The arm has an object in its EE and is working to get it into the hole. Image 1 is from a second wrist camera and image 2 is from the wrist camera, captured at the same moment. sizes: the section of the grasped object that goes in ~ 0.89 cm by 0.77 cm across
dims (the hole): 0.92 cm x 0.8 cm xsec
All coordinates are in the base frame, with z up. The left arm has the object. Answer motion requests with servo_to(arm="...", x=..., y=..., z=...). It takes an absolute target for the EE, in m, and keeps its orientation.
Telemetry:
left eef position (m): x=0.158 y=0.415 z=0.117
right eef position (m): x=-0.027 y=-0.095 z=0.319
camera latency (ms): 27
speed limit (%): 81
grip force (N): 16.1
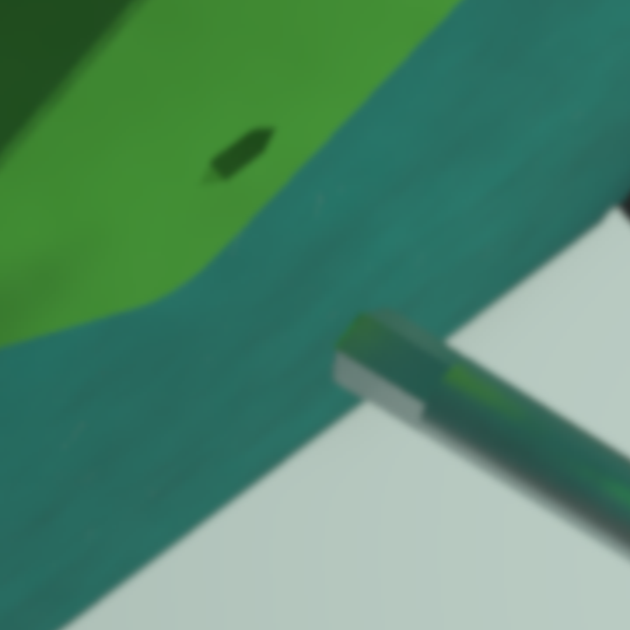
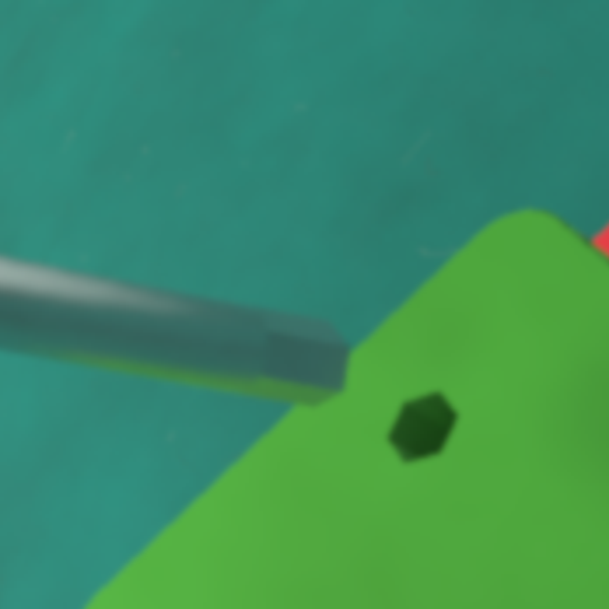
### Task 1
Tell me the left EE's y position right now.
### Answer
0.415

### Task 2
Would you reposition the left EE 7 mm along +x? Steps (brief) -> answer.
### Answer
Now at x=0.158 y=0.415 z=0.117
Move by x=0.007 y=0.000 z=0.000
x: 0.158 + 0.007 = 0.165
y: 0.415 + 0.000 = 0.415
z: 0.117 + 0.000 = 0.117
Answer: servo_to(arm="left", x=0.165, y=0.415, z=0.117)

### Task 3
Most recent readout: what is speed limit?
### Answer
81%
